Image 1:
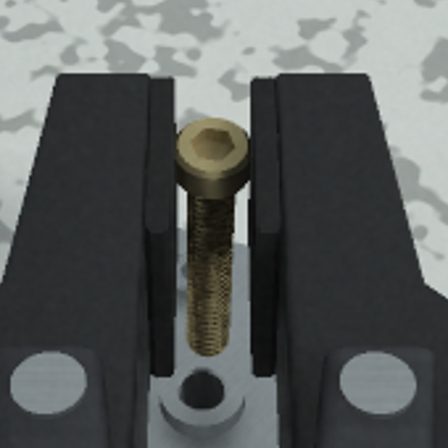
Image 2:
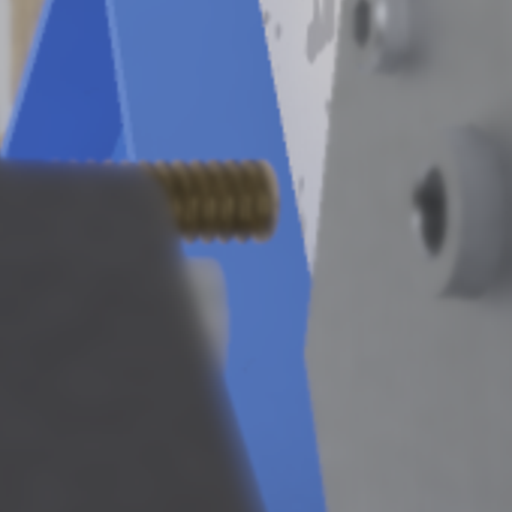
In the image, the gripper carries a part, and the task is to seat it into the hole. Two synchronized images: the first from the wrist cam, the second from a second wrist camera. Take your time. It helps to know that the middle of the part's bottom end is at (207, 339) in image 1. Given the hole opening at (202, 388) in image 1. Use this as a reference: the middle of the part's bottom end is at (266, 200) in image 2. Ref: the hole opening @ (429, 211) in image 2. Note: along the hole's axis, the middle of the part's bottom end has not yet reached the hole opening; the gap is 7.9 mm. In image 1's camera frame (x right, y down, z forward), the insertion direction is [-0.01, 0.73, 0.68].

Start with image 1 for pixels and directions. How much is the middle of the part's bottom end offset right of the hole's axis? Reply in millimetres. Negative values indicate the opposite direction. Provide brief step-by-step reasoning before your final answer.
Tip at (207, 339), hole at (202, 388)
Gap along the axis ≈ 7.9 mm
Pushed straight in, it lands at (207, 389)
Its miss has a component of 5.1 px right
Scale that way ≈ 10.55 px/mm
Offset = 5.1 / 10.55 = 0.5 mm
So: 0.5
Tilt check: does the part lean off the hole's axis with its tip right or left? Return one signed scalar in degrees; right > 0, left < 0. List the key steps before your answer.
Tip at (207, 339)
20 mm back along its center line: (211, 207)
If it were straight, that would be at (209, 195)
The difference has a component of 2.3 px right
At about 12.25 px/mm, that's 2.3 / 12.25 = 0.2 mm
Its back end leans asin(0.2 / 20) = 1° that way, so its tip points left
So: -1
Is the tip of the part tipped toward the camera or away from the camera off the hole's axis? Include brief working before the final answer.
Tip at (207, 339)
20 mm back along its center line: (211, 207)
If it were straight, that would be at (209, 195)
The difference has a component of 11.7 px toward the camera
At about 9.26 px/mm, that's 11.7 / 9.26 = 1.3 mm
Its back end leans asin(1.3 / 20) = 4° that way, so its tip points away from the camera
So: away
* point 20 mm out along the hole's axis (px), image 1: (202, 256)
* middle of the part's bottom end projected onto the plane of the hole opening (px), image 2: (432, 204)
